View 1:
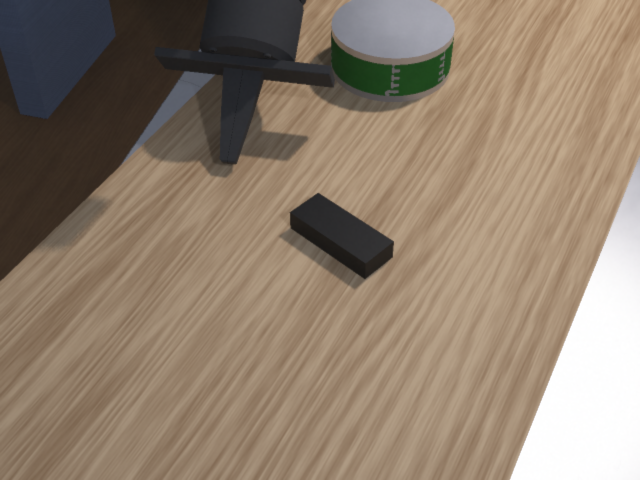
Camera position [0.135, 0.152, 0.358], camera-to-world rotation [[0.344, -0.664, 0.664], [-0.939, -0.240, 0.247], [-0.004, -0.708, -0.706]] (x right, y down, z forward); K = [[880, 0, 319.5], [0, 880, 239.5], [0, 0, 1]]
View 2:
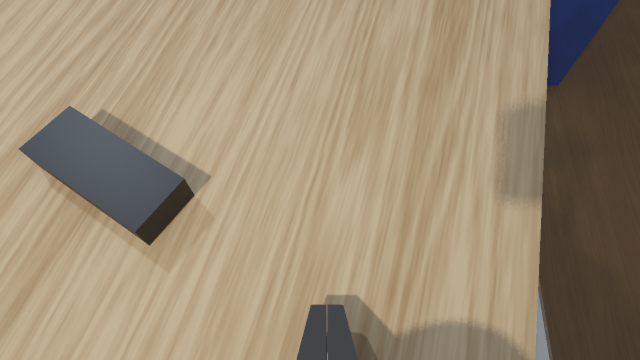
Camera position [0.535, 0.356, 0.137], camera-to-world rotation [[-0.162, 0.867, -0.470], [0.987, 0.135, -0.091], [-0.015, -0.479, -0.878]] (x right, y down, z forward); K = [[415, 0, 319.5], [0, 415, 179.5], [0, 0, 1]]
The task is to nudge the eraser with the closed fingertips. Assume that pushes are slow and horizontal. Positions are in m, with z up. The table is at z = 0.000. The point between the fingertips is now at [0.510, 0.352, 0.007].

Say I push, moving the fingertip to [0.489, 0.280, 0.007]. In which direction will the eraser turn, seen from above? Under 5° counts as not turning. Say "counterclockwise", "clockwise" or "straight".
clockwise

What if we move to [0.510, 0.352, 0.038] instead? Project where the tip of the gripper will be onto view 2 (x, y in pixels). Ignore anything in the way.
[327, 283]
